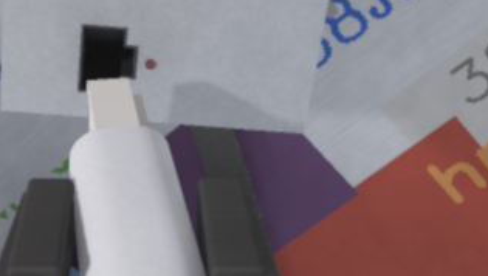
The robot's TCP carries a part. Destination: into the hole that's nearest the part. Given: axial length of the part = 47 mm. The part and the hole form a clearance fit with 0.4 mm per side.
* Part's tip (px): x=107, y=108
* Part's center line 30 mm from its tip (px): x=133, y=238
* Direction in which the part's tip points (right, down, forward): [-0.14, -0.49, 0.86]
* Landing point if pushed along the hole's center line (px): x=110, y=75

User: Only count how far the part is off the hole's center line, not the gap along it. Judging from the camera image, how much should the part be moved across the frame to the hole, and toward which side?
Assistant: 2 mm toward the left

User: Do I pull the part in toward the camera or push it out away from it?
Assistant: Pull it in toward the camera, 3 mm.

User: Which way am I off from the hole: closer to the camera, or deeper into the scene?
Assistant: Deeper into the scene.

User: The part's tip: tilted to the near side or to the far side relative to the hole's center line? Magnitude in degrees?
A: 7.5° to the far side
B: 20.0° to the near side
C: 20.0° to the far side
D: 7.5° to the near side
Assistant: D

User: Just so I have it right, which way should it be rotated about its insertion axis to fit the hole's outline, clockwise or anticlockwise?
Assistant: Clockwise

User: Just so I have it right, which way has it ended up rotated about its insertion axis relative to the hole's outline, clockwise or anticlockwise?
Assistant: Anticlockwise

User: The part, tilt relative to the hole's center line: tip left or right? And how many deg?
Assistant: Left, 9.1°

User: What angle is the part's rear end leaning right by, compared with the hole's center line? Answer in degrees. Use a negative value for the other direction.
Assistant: 9.1
